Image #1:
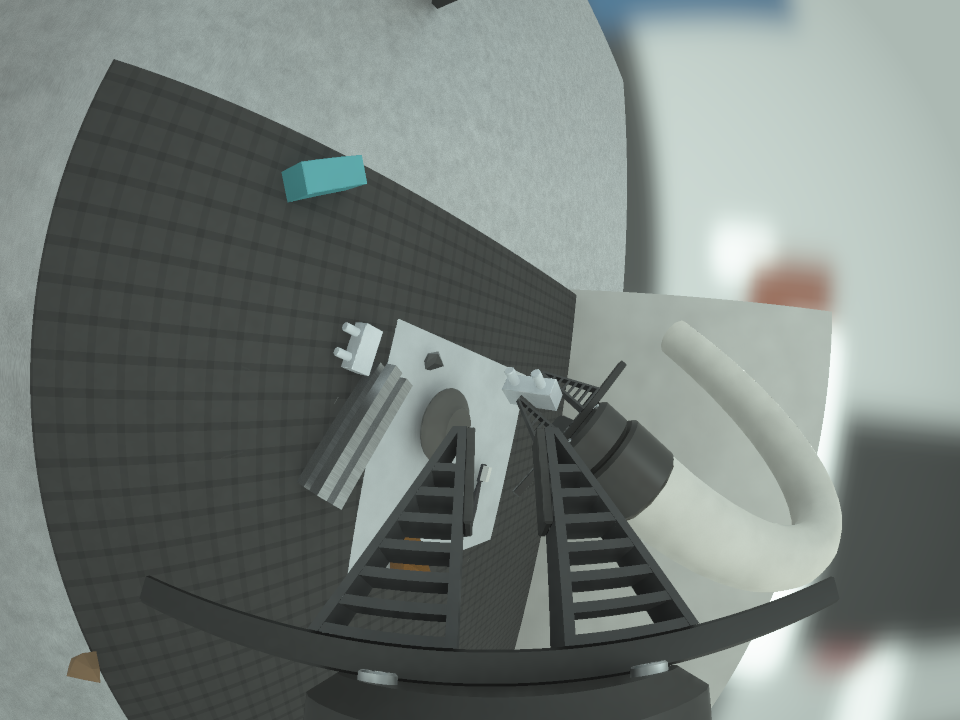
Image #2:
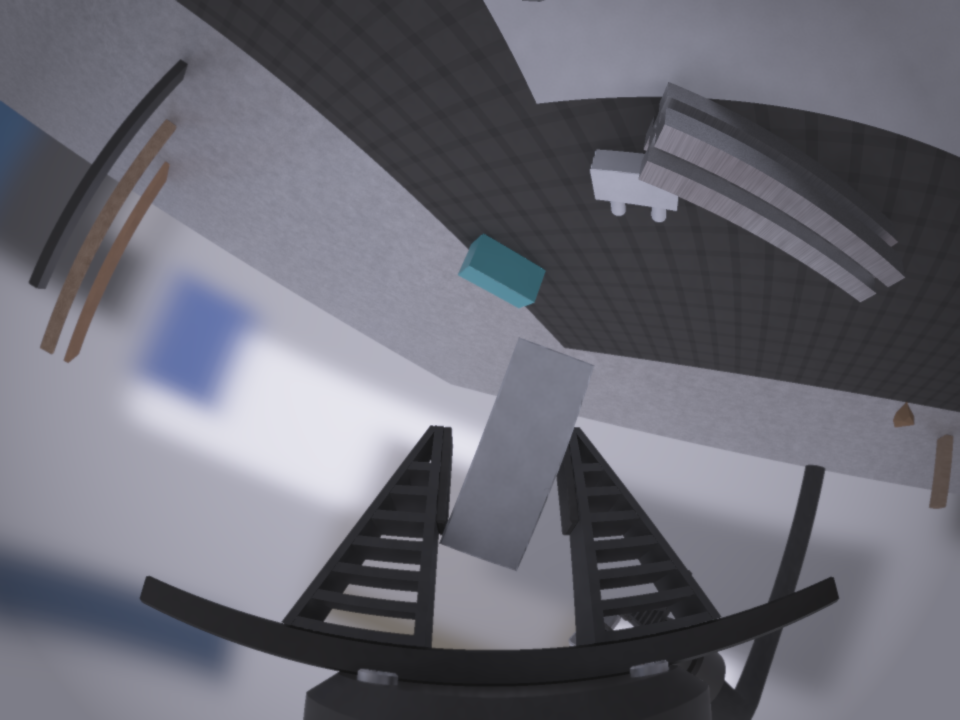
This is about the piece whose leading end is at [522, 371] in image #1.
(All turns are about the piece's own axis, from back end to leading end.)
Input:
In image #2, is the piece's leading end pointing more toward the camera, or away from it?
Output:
Away
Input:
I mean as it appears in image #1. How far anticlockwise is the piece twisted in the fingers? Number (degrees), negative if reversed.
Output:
20
